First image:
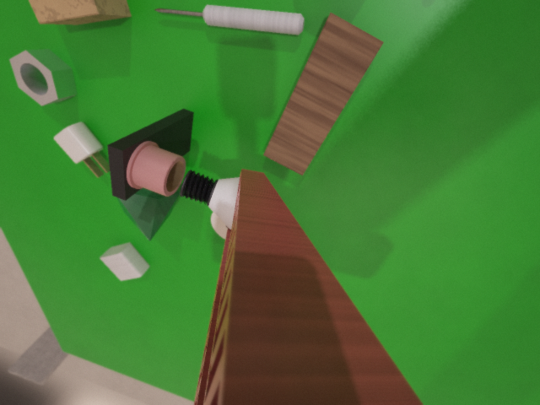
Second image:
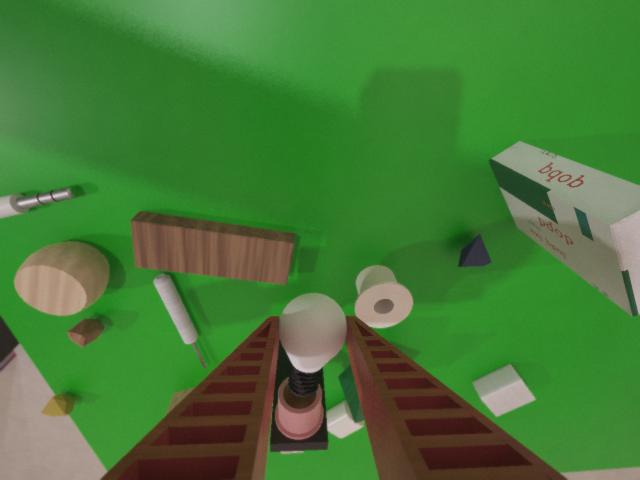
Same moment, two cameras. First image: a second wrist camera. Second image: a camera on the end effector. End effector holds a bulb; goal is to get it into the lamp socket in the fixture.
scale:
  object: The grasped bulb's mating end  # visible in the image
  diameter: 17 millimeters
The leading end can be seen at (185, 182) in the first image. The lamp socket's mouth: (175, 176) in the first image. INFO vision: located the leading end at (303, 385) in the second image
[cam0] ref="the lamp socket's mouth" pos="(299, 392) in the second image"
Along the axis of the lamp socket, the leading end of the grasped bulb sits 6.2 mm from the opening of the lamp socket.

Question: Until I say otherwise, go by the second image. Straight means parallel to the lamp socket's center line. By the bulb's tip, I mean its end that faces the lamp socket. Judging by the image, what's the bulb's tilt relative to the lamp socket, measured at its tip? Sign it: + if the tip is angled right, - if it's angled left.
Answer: -6°
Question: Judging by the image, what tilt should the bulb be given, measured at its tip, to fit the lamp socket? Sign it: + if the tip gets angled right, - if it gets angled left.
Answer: 6°
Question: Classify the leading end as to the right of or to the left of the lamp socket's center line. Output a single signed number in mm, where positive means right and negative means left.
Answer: 2
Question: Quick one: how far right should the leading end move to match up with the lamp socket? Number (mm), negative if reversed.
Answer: -2
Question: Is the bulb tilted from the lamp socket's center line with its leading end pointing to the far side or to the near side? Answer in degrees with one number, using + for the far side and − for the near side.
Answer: -10
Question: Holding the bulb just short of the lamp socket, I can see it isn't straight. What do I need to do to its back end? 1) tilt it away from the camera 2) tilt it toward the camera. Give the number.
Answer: 2
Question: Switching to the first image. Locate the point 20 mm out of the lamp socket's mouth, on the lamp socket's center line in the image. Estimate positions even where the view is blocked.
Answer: (208, 188)
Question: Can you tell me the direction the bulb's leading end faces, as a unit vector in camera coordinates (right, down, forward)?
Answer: [-0.92, -0.34, -0.16]
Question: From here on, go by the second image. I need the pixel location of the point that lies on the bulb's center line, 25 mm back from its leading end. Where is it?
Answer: (309, 347)
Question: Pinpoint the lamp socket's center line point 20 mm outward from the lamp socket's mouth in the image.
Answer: (300, 368)
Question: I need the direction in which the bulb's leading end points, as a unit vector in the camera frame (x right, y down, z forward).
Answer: [-0.15, 0.93, 0.32]
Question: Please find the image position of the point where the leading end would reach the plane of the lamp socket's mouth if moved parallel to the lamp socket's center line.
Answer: (302, 392)
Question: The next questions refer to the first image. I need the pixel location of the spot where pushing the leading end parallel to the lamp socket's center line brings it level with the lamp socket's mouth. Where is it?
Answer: (175, 179)
